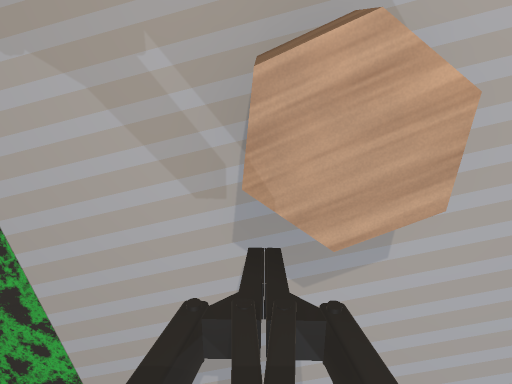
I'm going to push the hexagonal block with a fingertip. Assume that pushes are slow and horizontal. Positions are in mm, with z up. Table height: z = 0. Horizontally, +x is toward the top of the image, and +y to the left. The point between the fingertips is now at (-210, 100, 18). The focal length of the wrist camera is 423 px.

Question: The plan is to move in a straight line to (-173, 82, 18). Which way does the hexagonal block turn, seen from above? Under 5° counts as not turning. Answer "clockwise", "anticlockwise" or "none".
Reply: none

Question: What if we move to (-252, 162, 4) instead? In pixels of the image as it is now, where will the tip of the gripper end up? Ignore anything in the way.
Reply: (130, 323)

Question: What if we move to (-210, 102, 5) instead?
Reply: (260, 247)
